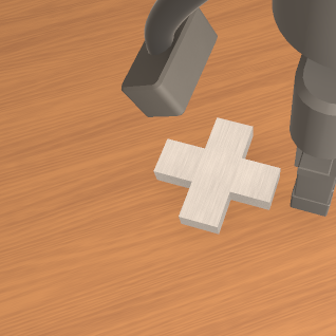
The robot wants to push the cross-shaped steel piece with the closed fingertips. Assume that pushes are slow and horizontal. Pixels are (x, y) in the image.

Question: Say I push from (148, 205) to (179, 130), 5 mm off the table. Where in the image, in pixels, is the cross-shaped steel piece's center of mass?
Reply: (217, 174)

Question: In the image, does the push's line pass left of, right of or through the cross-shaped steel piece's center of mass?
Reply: Left of it

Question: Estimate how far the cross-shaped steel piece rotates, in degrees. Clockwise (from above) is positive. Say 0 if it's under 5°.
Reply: 50
